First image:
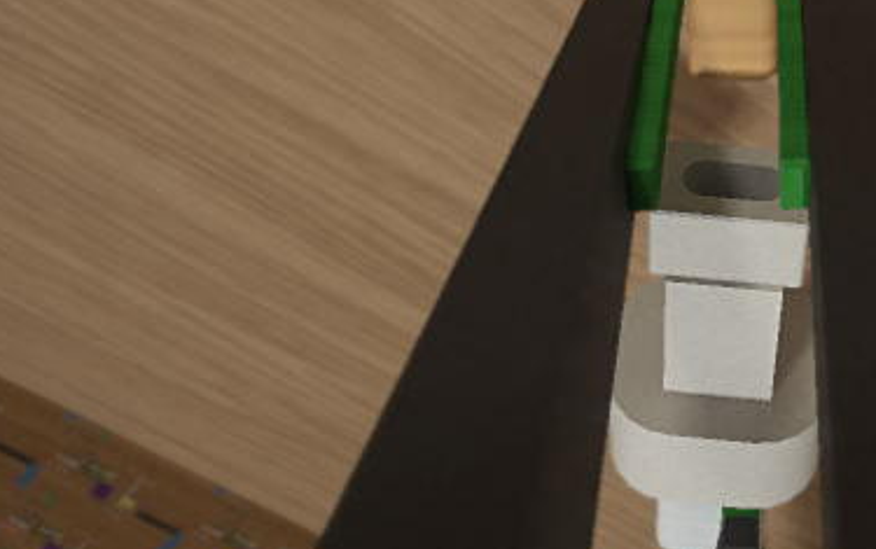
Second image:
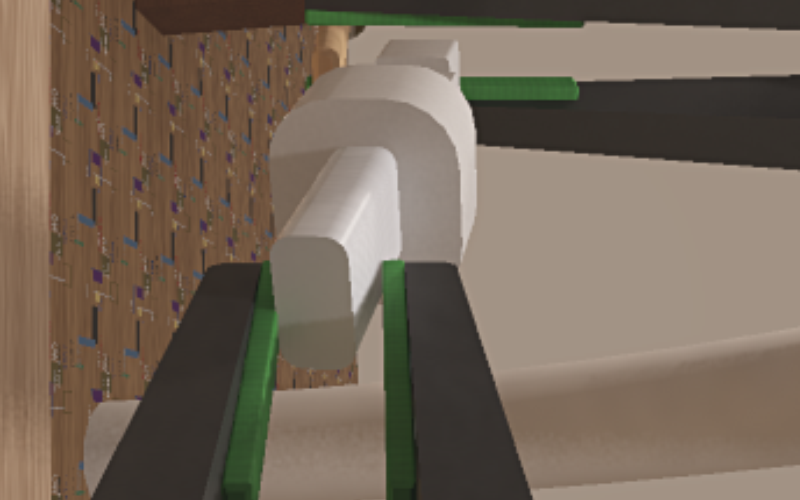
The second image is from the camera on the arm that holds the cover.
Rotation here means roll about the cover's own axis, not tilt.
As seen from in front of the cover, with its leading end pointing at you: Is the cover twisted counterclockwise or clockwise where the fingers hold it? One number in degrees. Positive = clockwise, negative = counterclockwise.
3
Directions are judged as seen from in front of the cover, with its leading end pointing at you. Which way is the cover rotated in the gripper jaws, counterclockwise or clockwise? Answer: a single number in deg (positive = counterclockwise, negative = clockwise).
-3
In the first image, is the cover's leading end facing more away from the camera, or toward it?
toward
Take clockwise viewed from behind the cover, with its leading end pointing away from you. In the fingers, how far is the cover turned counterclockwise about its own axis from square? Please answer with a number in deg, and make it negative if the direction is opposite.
3
